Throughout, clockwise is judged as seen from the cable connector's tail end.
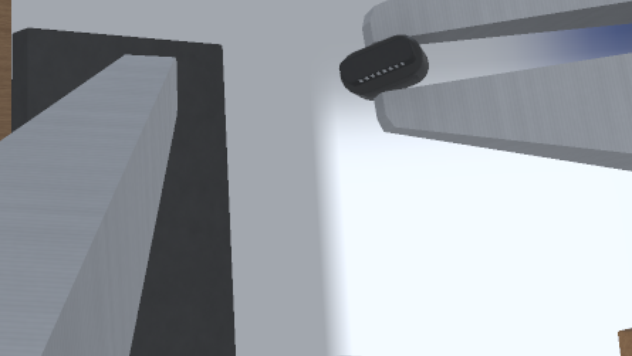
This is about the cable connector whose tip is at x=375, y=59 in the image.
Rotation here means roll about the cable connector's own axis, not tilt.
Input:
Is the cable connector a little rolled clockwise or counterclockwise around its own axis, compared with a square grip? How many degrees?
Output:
Clockwise, 13°
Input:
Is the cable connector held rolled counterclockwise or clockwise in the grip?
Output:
Clockwise
